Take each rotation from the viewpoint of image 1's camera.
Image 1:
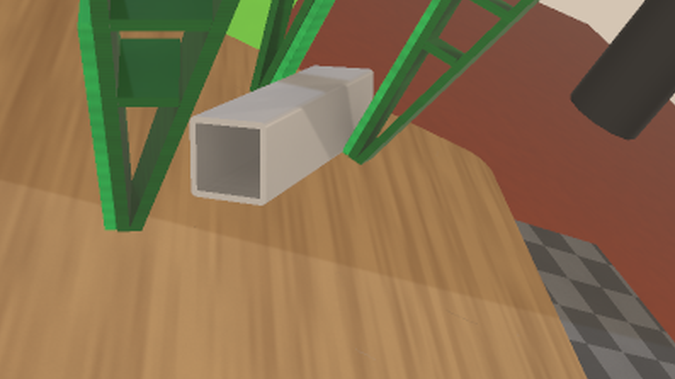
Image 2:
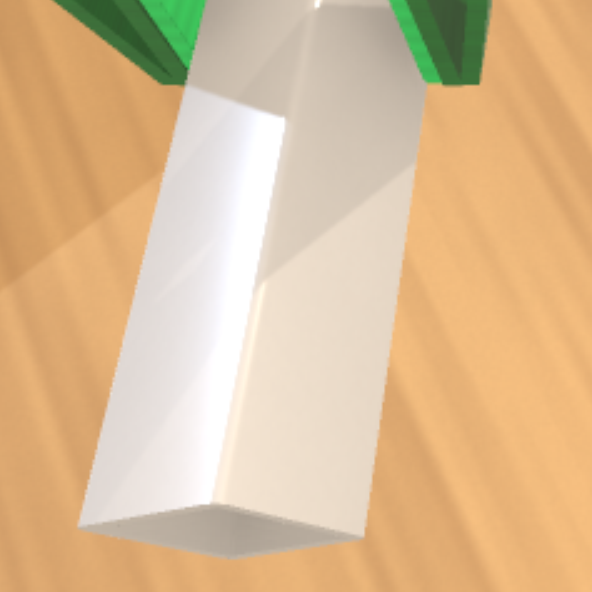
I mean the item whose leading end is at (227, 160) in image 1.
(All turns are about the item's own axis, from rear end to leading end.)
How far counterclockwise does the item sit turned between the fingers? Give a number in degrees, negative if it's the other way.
28.3
